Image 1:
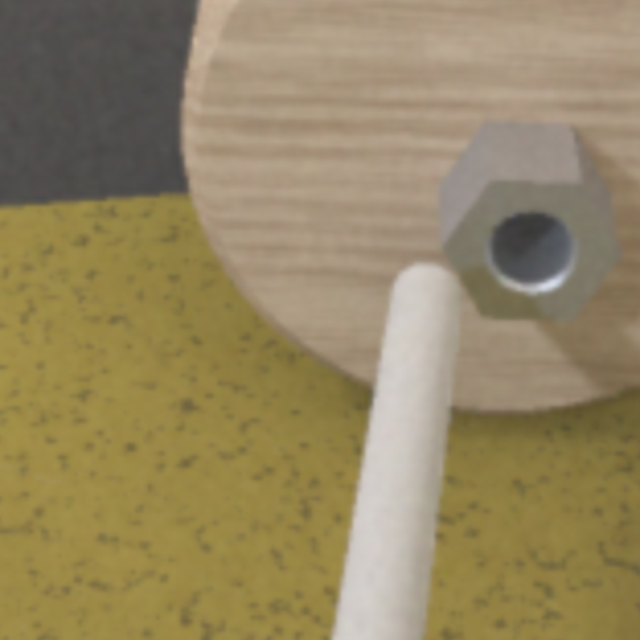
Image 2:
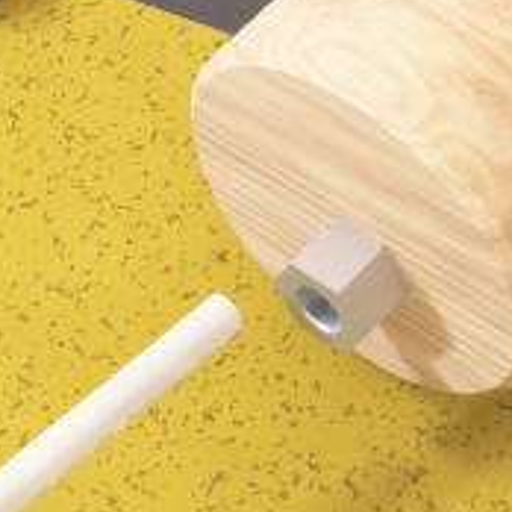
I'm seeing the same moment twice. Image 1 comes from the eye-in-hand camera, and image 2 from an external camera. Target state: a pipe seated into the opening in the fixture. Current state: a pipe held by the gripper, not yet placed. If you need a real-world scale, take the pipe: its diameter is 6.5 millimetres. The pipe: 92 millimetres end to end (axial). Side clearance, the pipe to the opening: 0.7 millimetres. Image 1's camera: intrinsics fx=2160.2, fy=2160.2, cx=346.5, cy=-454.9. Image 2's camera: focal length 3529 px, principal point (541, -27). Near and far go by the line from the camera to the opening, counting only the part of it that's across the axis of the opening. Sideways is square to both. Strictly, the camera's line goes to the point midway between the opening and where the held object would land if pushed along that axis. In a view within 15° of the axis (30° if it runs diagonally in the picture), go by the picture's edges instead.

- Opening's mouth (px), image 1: (531, 251)
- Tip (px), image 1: (427, 295)
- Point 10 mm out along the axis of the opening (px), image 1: (538, 313)
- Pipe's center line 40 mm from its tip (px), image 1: (383, 602)
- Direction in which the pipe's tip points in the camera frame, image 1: [0.12, -0.24, 0.96]
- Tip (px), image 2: (228, 311)
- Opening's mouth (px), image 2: (317, 309)
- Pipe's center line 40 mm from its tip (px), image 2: (21, 481)
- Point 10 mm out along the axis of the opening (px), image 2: (273, 354)
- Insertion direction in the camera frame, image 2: [0.61, -0.60, 0.53]
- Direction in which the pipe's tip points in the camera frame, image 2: [0.68, -0.55, 0.48]
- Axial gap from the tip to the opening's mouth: 8.2 mm
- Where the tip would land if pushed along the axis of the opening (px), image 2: (264, 275)
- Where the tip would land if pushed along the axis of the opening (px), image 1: (425, 246)
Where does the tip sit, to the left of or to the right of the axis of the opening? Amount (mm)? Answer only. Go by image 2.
Left, 9.1 mm
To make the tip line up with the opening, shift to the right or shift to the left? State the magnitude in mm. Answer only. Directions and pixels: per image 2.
Right, 9.1 mm
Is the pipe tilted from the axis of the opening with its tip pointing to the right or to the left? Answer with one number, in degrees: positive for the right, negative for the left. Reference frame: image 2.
5
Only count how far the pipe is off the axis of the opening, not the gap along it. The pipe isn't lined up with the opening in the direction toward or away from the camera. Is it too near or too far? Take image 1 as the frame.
Too near
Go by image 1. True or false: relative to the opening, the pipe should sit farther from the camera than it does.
True
